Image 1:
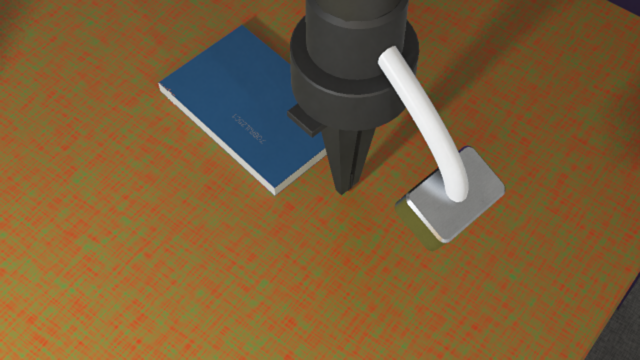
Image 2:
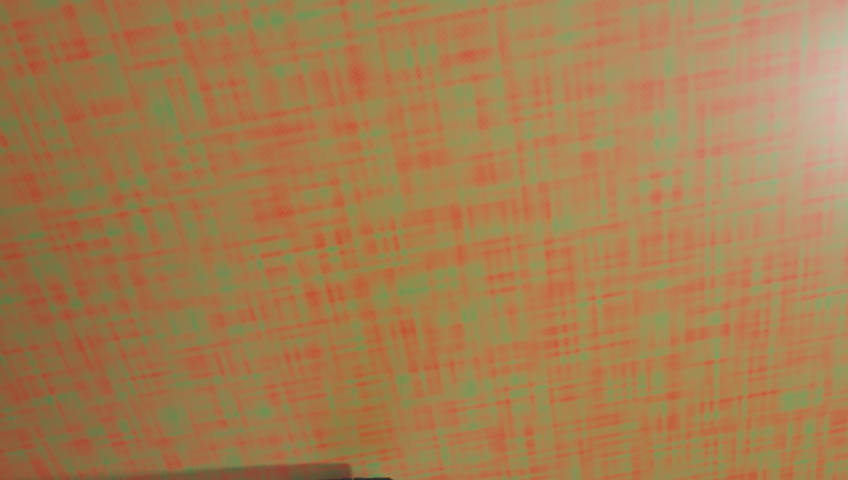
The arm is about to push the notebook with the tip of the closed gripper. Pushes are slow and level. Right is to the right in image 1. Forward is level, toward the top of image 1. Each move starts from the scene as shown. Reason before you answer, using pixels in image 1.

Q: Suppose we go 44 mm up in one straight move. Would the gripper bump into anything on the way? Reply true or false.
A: Path of the gripper's tip: (347, 187) to (348, 154)
Height above the table: 5 mm to 49 mm
Nothing is in the way.
Answer: false

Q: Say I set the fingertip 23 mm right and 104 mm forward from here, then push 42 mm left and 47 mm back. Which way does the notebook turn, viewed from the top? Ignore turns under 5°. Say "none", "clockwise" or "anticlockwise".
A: Center of mass: (257, 105)
Path: (373, 79) to (322, 126)
Looking along the push, its line passes 52 mm left of the center of mass.
Pushing on the left turns it clockwise.
Answer: clockwise

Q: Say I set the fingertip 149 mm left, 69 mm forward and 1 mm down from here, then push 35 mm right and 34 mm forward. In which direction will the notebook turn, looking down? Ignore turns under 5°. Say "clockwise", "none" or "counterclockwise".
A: Center of mass: (257, 105)
Path: (158, 113) to (205, 80)
Looking along the push, its line passes 50 mm left of the center of mass.
Pushing on the left turns it clockwise.
Answer: clockwise

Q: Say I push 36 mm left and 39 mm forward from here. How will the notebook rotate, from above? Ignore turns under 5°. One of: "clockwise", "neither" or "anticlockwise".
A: Center of mass: (257, 105)
Path: (347, 187) to (299, 144)
Looking along the push, its line passes 1 mm left of the center of mass.
That leaves almost no lever to turn it.
Answer: neither

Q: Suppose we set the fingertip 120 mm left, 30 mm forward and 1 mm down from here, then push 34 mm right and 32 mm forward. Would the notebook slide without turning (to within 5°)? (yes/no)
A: Center of mass: (257, 105)
Path: (191, 154) to (237, 121)
The line of the push goes through the center of mass.
That leaves almost no lever to turn it.
Answer: yes
